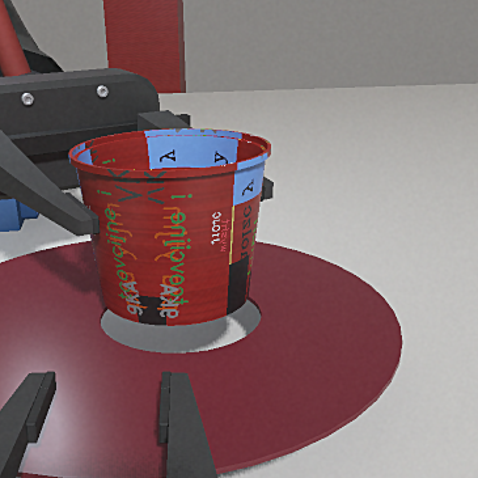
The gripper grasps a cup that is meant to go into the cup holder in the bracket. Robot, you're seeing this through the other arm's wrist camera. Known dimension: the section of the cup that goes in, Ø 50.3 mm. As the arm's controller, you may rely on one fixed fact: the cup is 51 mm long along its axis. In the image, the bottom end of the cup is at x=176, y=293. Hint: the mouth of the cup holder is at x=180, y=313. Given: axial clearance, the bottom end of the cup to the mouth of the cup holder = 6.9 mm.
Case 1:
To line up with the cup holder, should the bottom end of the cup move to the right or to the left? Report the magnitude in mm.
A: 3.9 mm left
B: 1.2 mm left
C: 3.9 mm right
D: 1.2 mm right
D
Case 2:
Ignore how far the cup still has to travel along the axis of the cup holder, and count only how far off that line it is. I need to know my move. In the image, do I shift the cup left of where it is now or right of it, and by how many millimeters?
Right of it, 1.2 mm
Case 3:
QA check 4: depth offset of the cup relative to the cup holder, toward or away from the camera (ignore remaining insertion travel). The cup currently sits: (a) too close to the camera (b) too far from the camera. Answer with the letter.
b
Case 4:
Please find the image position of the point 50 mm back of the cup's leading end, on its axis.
x=170, y=148
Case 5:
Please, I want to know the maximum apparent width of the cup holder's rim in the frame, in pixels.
161 px
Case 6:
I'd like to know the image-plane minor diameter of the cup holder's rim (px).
70 px
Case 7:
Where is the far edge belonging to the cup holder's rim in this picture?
x=178, y=282
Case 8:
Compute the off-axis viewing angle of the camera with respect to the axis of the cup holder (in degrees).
64°
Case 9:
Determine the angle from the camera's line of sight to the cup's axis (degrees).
66°
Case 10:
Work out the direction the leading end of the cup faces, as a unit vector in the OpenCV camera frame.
[0.03, 0.91, 0.40]
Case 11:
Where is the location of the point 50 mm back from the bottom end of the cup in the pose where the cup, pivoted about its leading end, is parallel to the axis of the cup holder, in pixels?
x=169, y=149
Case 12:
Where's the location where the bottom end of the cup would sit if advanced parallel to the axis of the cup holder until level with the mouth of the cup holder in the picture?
x=176, y=311
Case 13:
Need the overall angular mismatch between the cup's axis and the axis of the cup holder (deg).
0°
